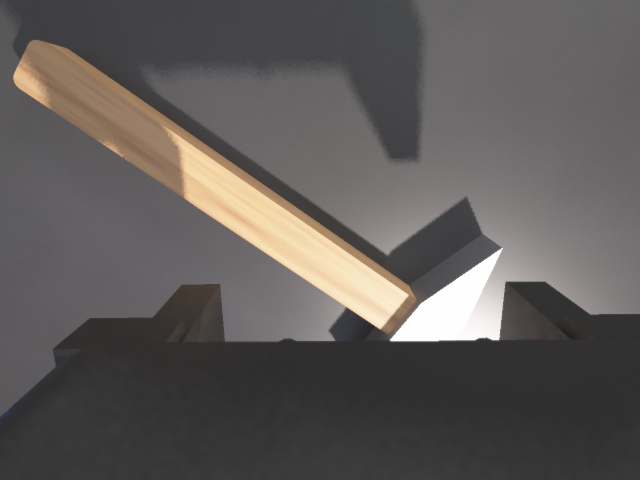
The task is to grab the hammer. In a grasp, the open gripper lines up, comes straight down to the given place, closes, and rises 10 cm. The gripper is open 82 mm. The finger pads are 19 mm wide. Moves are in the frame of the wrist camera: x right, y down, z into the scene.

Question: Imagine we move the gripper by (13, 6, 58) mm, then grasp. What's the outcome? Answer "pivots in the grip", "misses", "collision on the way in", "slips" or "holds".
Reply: holds

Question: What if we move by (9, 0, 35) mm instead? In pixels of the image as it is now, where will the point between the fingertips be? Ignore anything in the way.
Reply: (376, 296)

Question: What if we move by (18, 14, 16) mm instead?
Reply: (409, 345)

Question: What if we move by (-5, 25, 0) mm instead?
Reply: (344, 398)
